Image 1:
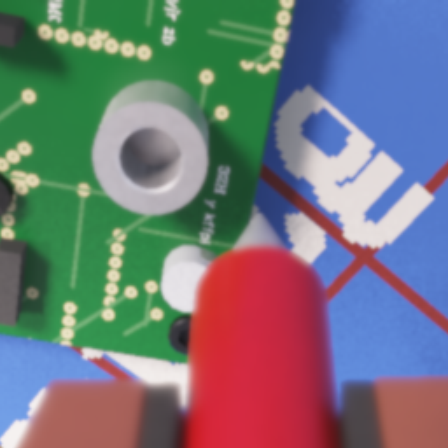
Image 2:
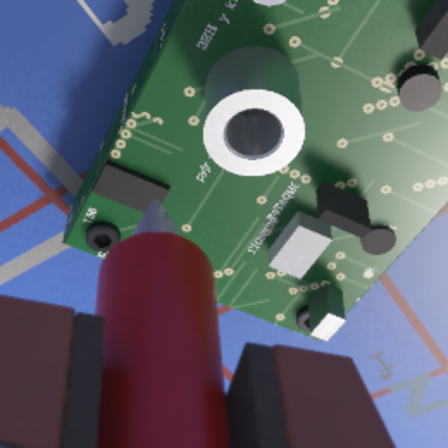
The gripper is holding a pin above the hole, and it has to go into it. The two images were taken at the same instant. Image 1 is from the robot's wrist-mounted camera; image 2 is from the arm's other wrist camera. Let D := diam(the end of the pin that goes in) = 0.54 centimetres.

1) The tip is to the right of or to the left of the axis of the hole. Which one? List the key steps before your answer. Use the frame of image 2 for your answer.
Tip at [155, 201], hole at [253, 134]
Gap along the axis ≈ 19.3 mm
Pushed straight in, it lands at [164, 110]
Its miss has a component of 89.7 px left
Scale that way ≈ 7.46 px/mm
Offset = 89.7 / 7.46 = 12.0 mm
Final answer: Left

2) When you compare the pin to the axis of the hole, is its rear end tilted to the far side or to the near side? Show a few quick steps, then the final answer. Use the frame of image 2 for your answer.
Tip at [155, 201]
30 mm back along its center line: [156, 365]
If it were straight, that would be at [136, 397]
The difference has a component of 29.3 px to the near side
At about 6.84 px/mm, that's 29.3 / 6.84 = 4.3 mm
Its rear end leans asin(4.3 / 30) = 8° that way, so its tip points to the far side
Final answer: Near side

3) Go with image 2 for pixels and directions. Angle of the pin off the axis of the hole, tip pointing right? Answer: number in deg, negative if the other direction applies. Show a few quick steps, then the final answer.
Tip at [155, 201]
30 mm back along its center line: [156, 365]
If it were straight, that would be at [136, 397]
The difference has a component of 20.6 px right
At about 10.56 px/mm, that's 20.6 / 10.56 = 2.0 mm
Its rear end leans asin(2.0 / 30) = 4° that way, so its tip points left
Final answer: -4

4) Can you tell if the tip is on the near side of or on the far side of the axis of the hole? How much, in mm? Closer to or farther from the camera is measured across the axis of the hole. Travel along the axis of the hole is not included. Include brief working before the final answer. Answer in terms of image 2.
Image 2: tip at [155, 201], hole at [253, 134]
Image 1: tip at [259, 216], hole at [150, 159]
Let g be the gap along the axis, d the offset away from image 2's camera, and s the offset to the right in image 2
s ≈ -12.0 mm
In image 2 it looks 7.2 mm out along the axis: 0.56 g + 0.83 d + 0.07 s = 7.2
In image 1 it looks 3.0 mm out along the axis: 0.29 g - 0.84 d + 0.45 s = 3.0
Solving: g = 19.3 mm, d = -3.3 mm
Final answer: 3.3 mm to the near side
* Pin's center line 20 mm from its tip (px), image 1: [260, 326]
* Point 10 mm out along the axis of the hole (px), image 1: [144, 186]
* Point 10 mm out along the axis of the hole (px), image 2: [254, 179]
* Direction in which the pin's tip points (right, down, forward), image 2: [-0.02, -0.65, 0.76]
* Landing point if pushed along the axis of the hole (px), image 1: [254, 161]
